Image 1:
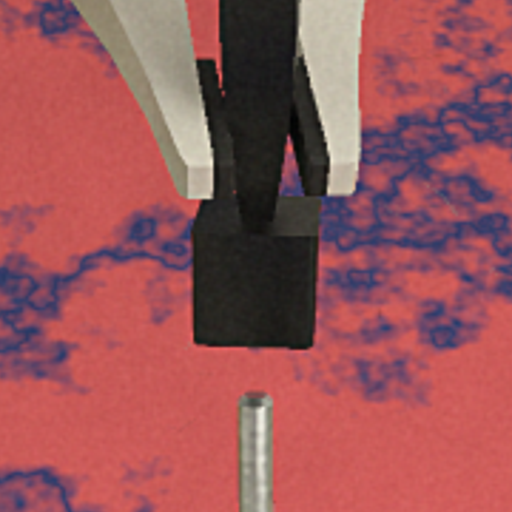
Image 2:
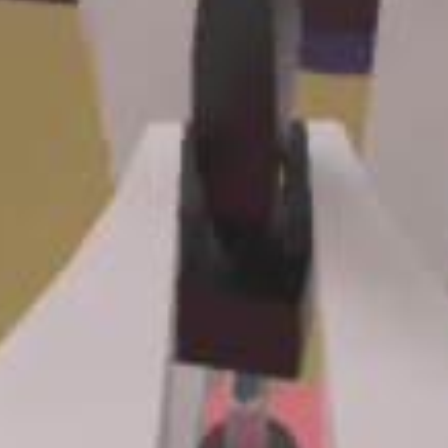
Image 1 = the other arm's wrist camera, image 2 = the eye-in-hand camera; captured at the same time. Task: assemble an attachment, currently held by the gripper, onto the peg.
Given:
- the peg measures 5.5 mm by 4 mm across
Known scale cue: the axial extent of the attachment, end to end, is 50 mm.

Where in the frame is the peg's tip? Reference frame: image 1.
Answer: [255, 394]

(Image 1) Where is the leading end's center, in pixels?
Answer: [256, 324]

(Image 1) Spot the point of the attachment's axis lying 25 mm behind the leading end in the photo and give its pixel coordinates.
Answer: [260, 60]

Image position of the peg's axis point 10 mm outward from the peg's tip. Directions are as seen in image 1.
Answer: [254, 299]

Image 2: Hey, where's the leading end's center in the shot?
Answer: [246, 315]

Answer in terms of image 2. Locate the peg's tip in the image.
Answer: [245, 383]

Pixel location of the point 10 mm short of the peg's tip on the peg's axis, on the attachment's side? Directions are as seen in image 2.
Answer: [244, 333]

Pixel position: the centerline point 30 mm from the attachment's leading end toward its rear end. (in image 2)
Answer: [246, 80]

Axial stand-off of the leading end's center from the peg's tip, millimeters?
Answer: 7.9 mm

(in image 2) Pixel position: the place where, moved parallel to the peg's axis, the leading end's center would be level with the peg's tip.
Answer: [247, 355]

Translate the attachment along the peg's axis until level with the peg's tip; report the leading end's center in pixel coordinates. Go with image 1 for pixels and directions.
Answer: [257, 400]

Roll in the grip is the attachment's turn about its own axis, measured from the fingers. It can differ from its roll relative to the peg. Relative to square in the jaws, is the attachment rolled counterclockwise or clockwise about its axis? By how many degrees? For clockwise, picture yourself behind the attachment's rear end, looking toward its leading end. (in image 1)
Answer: clockwise, 11.5°

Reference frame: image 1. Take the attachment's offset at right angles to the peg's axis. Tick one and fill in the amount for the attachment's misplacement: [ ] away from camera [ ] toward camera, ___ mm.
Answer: Toward camera, 3.0 mm

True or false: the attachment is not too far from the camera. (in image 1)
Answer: True

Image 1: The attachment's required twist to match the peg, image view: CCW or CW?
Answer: CCW

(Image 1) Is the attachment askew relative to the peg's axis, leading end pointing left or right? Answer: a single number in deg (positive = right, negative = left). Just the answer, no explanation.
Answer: -1.1

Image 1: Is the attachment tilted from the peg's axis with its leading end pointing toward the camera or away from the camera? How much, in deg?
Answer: away, 10.5°

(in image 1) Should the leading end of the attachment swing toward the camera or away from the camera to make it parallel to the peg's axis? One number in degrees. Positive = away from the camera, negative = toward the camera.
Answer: -10.5

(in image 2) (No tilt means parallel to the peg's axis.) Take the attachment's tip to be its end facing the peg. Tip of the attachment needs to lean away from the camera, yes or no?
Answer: Yes

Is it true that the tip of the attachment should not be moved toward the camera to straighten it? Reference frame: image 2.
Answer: Yes
